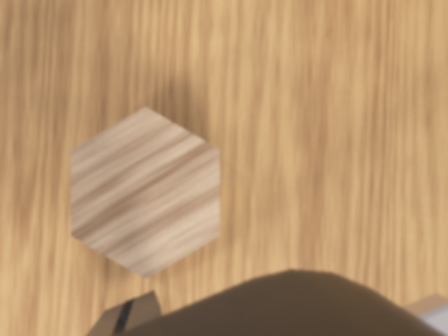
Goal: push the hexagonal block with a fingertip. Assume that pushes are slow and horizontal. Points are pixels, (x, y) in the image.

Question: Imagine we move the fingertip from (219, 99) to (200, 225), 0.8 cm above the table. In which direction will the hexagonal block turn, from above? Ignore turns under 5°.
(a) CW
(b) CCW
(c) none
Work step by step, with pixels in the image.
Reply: In the image, it goes mostly down.
The center of mass is at (147, 190).
The push's line passes right of the center of mass.
Pushing down, right of the center of mass, turns it clockwise.
Answer: a
